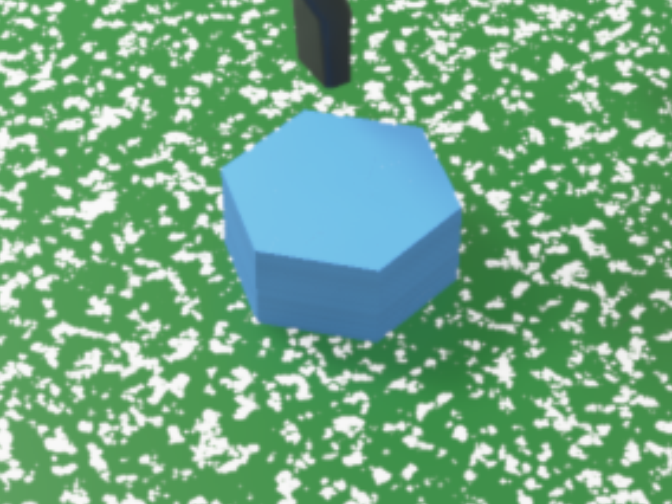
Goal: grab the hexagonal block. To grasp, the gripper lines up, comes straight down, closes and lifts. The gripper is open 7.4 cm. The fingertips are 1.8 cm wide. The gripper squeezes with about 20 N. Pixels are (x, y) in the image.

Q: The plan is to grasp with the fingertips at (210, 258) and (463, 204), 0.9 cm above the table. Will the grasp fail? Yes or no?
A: No
